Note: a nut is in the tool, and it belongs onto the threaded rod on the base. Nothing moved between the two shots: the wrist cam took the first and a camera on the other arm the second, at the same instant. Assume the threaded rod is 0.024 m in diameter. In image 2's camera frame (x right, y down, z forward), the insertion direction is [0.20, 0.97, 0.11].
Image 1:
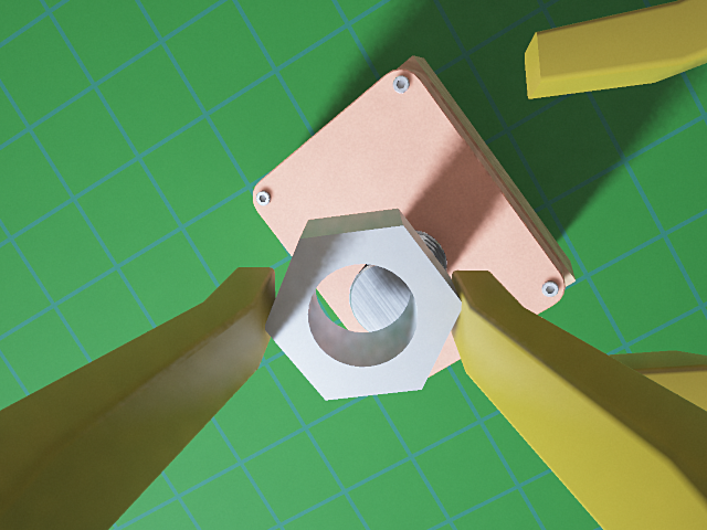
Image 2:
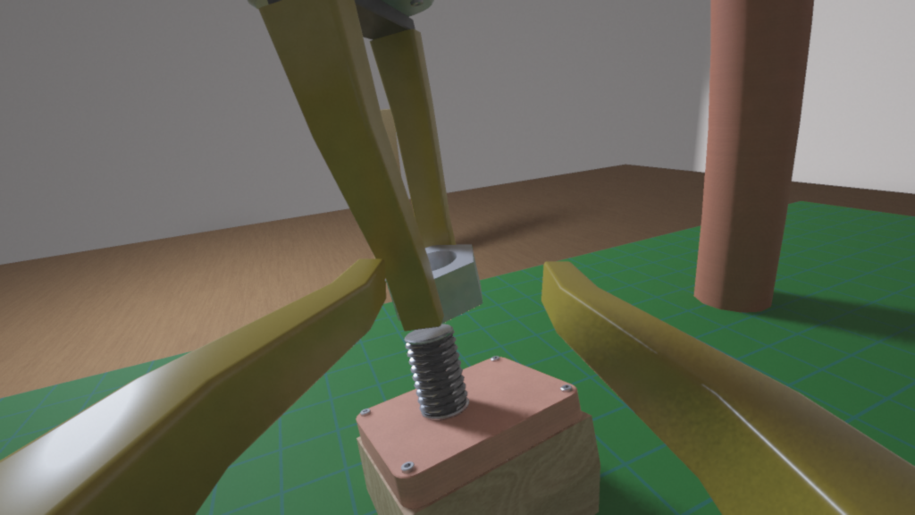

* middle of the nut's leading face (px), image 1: x=363, y=287
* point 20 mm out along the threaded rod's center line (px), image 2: x=419, y=290
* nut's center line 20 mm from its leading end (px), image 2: x=430, y=262
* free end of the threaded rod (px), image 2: x=428, y=332
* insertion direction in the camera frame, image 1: [0.26, -0.28, 0.92]
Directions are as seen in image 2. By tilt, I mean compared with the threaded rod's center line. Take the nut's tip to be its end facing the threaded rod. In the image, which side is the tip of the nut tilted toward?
Right
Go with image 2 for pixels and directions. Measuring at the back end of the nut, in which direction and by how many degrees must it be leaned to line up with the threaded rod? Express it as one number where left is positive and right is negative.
-3°
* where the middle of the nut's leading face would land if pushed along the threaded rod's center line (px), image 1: x=374, y=273
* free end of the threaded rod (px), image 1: x=389, y=301
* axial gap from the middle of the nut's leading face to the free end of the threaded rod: 12.5 mm
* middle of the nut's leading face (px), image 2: x=441, y=301
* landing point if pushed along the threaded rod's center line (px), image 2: x=446, y=326
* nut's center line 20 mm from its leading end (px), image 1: x=362, y=316
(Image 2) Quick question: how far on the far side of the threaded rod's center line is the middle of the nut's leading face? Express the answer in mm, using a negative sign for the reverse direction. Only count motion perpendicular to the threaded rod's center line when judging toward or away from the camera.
+1.8
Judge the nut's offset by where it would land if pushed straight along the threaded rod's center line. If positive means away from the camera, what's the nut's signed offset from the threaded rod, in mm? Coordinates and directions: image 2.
+1.8 mm
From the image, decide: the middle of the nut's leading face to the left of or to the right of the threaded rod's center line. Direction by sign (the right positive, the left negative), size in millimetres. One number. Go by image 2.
+8.8
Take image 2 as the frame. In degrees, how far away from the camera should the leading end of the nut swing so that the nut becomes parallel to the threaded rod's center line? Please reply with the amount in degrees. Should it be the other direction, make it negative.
-14
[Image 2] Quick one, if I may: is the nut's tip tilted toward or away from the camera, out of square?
Away
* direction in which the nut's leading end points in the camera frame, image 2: [0.22, 0.91, 0.35]
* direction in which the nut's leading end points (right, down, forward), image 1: [0.02, -0.27, 0.96]
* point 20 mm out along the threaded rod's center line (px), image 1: x=372, y=330
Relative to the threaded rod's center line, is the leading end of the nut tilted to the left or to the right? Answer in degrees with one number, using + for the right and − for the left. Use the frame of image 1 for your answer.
-14
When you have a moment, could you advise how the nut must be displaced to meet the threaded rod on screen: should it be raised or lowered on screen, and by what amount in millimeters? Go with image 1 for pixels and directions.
Lowered, 7.9 mm
